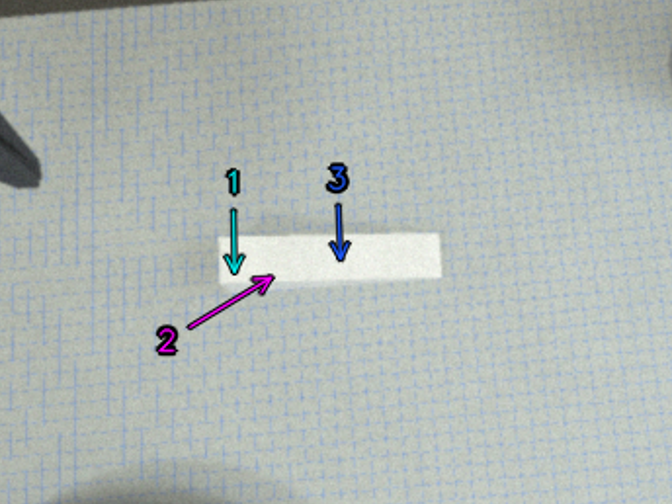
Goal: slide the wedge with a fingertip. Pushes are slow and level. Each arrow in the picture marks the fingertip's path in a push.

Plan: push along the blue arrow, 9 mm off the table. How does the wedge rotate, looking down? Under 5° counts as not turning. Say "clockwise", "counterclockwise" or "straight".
clockwise
